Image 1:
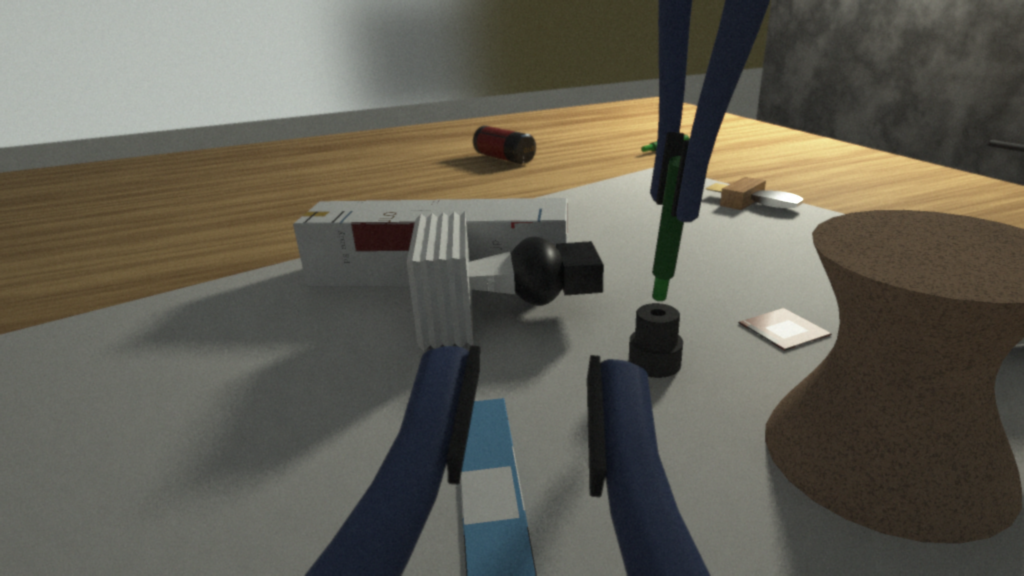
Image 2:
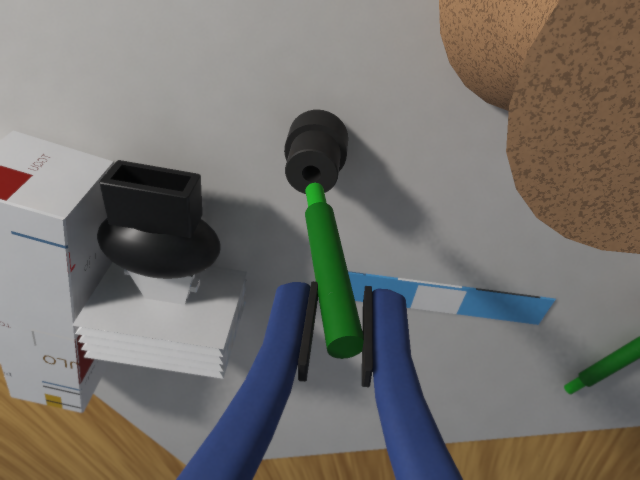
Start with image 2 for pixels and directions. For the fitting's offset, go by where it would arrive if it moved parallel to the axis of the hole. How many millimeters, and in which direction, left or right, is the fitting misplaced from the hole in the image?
1.8 mm, right

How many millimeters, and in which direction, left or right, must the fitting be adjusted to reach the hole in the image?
1.8 mm, left

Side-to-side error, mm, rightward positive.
1.8 mm

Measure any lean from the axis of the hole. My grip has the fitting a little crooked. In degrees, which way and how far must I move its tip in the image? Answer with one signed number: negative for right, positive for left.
-13°

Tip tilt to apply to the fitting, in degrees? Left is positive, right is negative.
-13°

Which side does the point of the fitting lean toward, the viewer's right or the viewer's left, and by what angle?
The viewer's left, 13°
